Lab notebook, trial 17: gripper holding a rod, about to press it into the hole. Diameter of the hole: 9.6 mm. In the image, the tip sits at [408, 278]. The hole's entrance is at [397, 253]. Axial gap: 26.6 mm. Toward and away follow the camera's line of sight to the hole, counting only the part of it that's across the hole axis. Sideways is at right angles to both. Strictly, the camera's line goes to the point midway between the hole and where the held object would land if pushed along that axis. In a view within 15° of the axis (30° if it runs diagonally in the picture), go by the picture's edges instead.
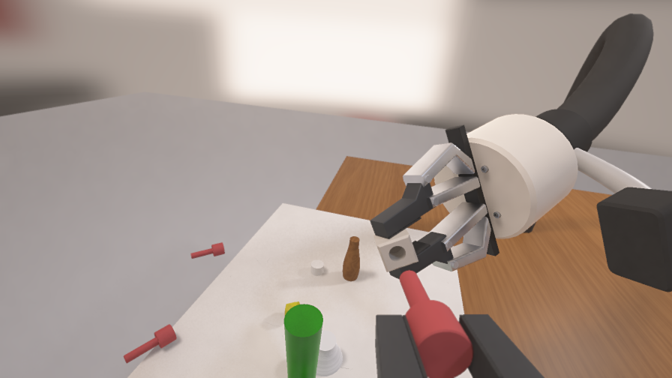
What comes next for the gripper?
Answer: It's lined up and straight, so push it straight in.
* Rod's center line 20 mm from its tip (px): [419, 303]
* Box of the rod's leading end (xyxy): [400, 271, 416, 285]
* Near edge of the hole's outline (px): [394, 246]
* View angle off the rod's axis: 32°
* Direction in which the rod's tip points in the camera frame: [0.00, -0.23, 0.97]
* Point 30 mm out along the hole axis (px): [410, 281]
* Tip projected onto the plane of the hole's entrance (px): [397, 253]
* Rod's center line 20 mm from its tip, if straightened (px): [419, 303]
